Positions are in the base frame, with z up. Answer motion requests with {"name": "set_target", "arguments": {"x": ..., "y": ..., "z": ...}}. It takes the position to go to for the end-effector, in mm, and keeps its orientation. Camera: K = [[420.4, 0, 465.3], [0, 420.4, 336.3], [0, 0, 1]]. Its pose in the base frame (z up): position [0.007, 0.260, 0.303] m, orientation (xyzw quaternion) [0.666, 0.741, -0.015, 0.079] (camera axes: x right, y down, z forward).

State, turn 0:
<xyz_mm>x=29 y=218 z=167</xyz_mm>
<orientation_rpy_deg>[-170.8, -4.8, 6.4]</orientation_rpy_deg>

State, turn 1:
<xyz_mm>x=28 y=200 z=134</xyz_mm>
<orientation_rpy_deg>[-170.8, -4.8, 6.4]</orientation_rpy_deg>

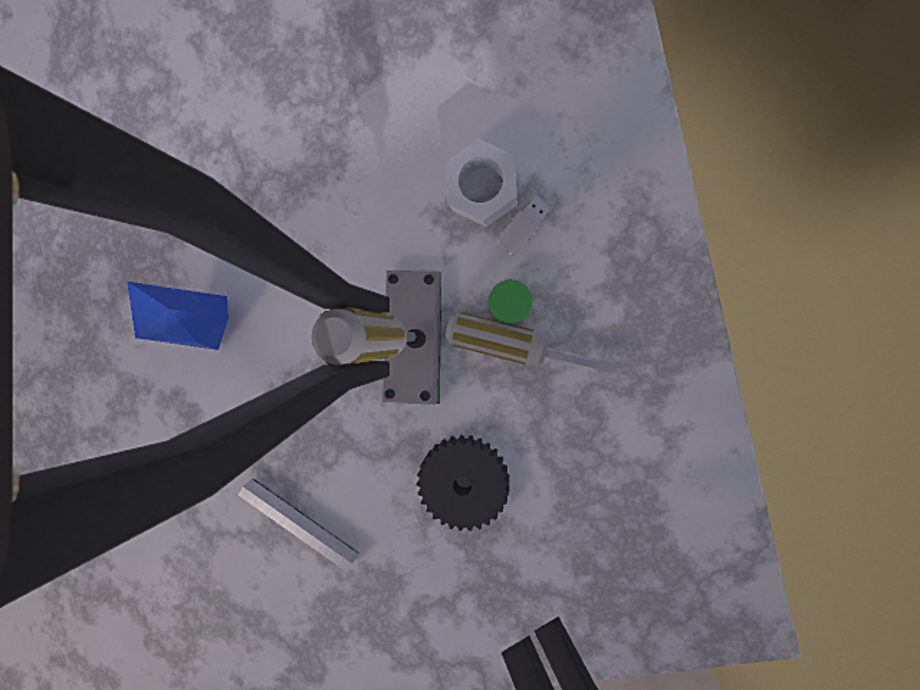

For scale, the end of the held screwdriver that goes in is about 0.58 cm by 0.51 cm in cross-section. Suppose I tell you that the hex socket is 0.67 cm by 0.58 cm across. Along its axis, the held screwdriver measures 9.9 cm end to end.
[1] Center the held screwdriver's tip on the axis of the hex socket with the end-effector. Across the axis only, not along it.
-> {"name": "set_target", "arguments": {"x": 29, "y": 200, "z": 134}}
